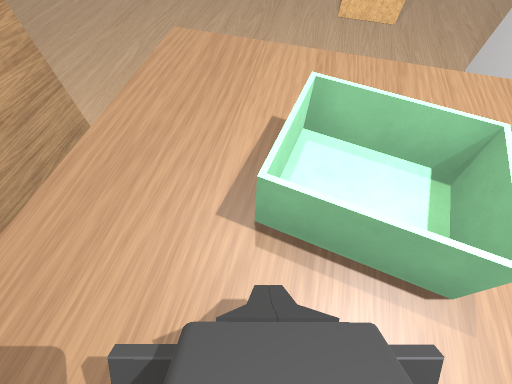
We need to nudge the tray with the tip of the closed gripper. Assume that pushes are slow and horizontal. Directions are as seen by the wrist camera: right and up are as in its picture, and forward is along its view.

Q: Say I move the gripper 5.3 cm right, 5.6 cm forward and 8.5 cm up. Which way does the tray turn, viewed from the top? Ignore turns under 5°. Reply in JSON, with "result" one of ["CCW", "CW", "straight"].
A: {"result": "CW"}

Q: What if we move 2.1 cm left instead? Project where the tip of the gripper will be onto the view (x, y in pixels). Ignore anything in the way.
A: [226, 291]

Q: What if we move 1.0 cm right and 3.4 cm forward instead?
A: [281, 271]

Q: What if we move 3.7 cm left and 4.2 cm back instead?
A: [167, 338]

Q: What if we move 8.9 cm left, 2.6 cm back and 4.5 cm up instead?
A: [54, 205]

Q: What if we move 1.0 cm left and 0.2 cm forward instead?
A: [247, 290]
